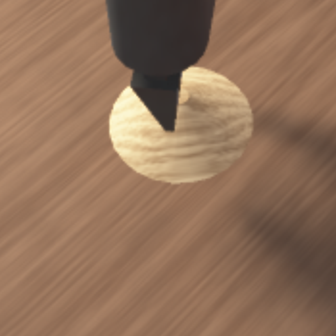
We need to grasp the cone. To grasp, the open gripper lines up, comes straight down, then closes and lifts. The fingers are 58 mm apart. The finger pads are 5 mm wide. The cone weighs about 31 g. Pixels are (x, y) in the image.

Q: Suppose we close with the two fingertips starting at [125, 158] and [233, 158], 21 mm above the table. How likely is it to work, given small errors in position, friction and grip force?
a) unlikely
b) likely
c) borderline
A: a
